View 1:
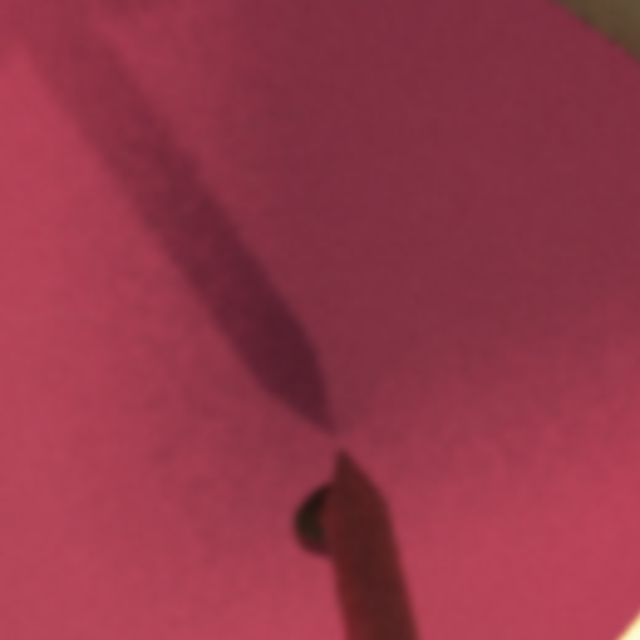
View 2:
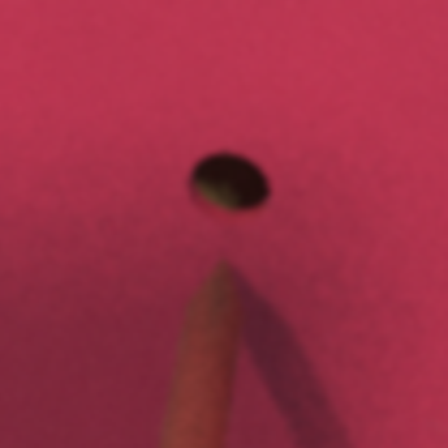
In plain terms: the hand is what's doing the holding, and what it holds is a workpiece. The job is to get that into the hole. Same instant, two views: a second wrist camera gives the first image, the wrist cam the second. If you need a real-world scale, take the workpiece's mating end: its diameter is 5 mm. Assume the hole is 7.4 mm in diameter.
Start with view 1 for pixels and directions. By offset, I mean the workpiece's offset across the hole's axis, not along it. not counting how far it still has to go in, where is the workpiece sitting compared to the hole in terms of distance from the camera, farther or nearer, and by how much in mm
nearer, 6.6 mm

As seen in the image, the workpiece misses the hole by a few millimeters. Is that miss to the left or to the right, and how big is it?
To the right, 2.0 mm

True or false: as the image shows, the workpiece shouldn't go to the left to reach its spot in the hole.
False

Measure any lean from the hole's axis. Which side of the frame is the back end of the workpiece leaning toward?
Left

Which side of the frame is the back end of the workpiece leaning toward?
Left
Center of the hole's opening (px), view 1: (339,518)
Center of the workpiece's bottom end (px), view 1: (342,452)
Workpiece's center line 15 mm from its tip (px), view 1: (370,581)
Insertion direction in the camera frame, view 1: [-0.32, -0.34, 0.88]
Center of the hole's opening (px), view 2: (228,188)
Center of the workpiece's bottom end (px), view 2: (223,262)
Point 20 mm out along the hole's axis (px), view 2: (176,330)
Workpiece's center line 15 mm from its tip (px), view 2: (204,374)
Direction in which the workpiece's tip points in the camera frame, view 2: [0.09, -0.36, 0.93]
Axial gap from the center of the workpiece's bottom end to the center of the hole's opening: 1.1 mm
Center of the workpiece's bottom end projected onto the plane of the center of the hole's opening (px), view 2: (226,255)
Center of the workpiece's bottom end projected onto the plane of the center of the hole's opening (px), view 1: (339,444)

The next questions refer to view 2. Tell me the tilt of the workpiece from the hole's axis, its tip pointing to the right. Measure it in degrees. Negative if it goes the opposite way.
-6

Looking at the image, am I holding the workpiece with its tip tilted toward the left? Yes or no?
Yes
